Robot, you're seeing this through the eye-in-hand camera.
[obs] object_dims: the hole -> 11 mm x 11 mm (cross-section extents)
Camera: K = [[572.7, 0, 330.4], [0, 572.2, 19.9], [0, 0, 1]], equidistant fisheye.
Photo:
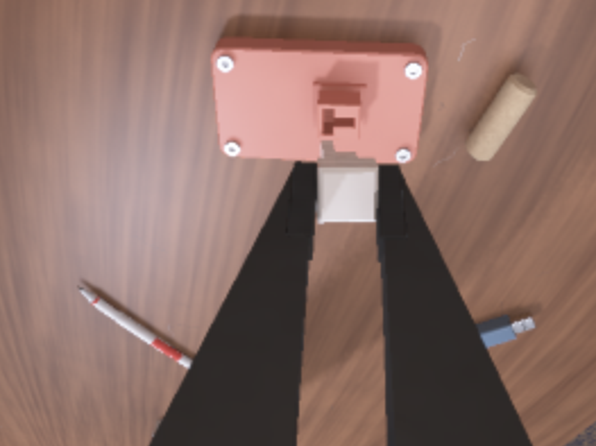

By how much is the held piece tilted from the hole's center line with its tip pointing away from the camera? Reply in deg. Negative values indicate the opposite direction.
21

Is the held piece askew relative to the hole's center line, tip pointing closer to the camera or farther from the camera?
farther

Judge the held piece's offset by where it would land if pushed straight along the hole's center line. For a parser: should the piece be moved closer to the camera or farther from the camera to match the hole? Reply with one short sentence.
It should be moved farther from the camera.

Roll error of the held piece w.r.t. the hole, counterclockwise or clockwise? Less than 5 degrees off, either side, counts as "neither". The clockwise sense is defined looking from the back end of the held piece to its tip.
neither

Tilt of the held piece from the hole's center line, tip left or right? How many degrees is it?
5 degrees left
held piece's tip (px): (338, 157)
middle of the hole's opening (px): (338, 122)
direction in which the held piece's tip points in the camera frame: [-0.07, -0.09, 0.99]
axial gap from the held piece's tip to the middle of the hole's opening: 24.9 mm
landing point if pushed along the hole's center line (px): (339, 110)
